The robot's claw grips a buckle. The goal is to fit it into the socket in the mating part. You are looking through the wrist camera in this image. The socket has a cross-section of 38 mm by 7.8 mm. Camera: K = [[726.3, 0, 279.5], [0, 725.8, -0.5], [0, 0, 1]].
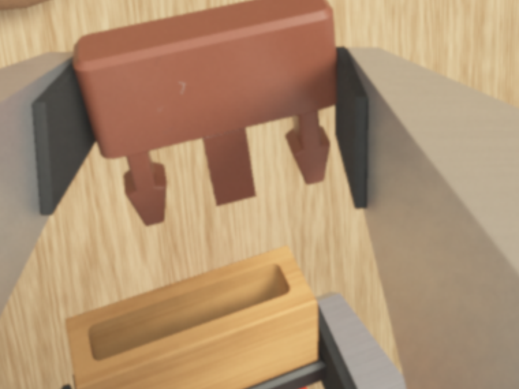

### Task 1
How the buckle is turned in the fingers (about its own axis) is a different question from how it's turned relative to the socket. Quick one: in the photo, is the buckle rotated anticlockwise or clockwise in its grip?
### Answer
It's rotated anticlockwise in its grip.

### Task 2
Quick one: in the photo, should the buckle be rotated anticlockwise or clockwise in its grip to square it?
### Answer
It should be rotated clockwise in its grip.

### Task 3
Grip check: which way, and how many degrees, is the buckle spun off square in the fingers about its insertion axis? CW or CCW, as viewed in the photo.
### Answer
CCW 12.7°

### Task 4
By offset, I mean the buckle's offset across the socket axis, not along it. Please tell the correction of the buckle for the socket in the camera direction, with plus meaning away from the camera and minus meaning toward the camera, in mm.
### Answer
-7 mm

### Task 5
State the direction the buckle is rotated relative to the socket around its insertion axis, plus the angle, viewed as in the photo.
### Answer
clockwise, 7.6°

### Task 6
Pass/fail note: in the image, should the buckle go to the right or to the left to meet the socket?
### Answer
To the left

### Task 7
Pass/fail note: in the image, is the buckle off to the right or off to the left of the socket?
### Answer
Off to the right

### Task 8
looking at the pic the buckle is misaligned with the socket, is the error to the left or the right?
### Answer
to the right

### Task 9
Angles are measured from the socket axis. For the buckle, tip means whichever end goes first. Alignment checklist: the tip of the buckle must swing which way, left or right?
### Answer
left

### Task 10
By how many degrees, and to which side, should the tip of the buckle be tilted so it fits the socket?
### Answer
4.1° to the left

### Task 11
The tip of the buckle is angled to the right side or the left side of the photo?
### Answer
It is angled to the right side.
